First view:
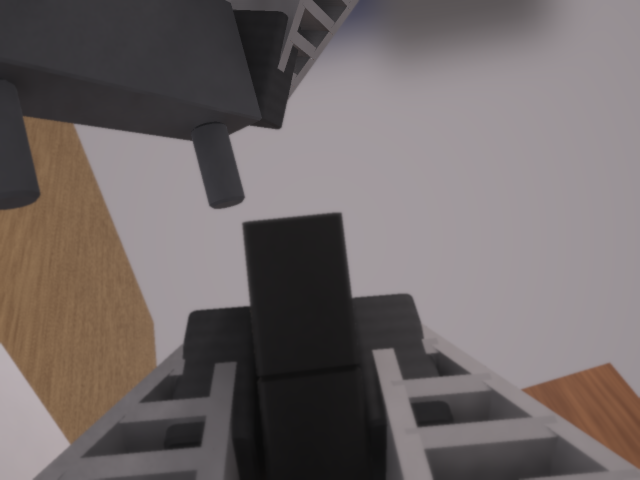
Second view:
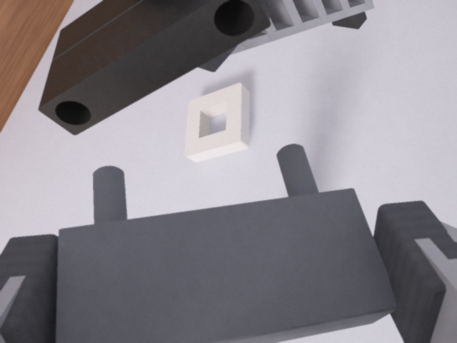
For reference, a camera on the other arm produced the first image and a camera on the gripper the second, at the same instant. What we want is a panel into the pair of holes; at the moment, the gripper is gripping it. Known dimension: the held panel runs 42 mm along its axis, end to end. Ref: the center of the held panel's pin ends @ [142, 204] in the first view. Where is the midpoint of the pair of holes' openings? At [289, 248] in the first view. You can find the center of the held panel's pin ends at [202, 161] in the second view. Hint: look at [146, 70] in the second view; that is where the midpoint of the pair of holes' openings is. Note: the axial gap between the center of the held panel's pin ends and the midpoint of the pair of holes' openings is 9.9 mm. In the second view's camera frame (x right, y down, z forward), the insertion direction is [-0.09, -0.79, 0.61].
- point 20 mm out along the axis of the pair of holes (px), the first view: [276, 128]
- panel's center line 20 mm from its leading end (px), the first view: [113, 88]
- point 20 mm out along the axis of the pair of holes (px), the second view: [142, 138]
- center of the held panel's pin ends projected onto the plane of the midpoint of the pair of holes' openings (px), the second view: [200, 131]
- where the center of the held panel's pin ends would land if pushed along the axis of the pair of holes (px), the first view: [146, 264]
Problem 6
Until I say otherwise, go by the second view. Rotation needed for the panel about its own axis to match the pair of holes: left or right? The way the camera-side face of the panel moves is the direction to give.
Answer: left
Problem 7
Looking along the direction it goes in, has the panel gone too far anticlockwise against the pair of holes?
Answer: No
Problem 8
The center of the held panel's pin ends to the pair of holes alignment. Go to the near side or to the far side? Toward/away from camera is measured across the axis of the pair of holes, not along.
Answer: near side
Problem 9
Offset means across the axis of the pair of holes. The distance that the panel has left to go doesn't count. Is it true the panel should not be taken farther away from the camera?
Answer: Yes
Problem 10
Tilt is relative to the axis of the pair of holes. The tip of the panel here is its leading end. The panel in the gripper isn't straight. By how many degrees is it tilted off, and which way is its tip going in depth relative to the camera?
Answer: 6°, tip toward the camera
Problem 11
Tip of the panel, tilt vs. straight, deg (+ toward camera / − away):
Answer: 6°
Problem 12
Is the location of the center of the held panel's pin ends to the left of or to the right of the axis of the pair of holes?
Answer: right
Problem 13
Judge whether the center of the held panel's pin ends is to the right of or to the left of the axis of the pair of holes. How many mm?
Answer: 12.5 mm right
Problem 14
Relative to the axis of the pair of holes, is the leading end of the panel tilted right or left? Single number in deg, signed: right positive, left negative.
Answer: -7
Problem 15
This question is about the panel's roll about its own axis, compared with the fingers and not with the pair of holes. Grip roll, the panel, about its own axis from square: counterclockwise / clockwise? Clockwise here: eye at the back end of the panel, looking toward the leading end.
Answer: clockwise
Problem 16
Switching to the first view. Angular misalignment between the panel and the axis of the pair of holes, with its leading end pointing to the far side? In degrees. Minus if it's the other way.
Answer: 1
